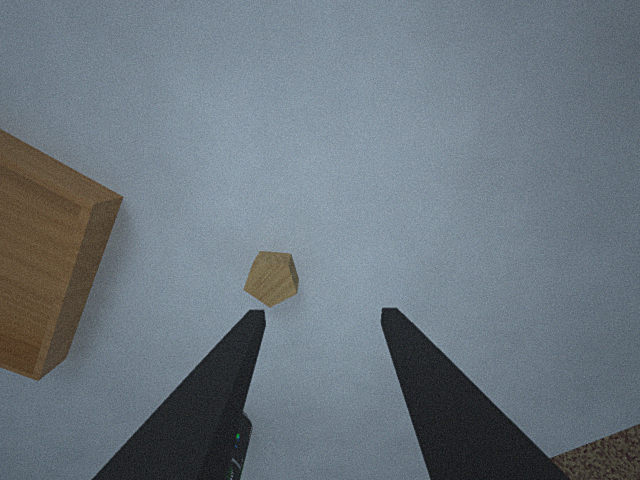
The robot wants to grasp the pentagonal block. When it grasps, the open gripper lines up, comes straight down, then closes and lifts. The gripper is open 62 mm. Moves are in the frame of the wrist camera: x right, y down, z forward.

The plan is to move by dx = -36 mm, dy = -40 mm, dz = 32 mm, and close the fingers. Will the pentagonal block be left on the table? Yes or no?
Yes

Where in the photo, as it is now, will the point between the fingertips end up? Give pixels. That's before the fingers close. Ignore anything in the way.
(269, 239)
